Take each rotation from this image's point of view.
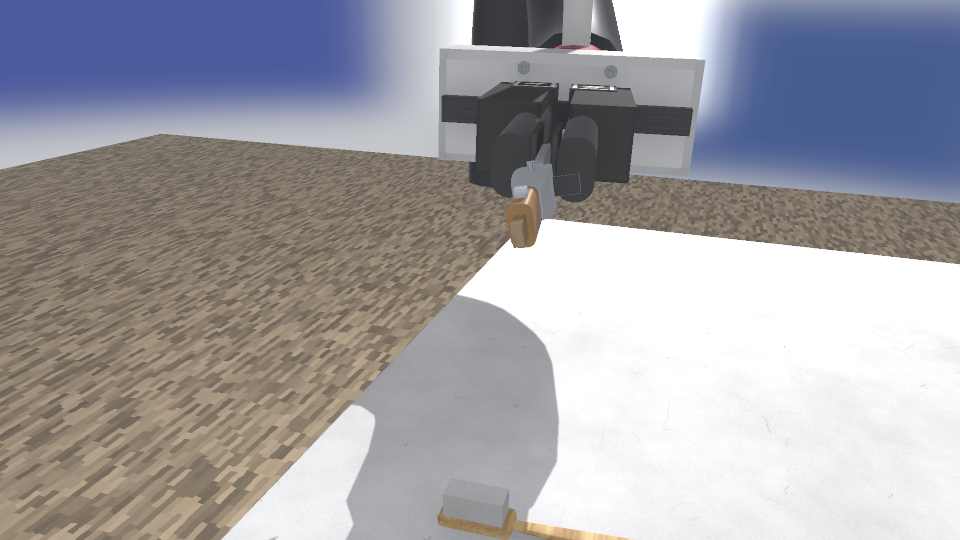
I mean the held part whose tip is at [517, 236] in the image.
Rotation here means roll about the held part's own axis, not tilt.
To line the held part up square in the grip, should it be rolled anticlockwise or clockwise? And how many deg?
Clockwise, 11.2°
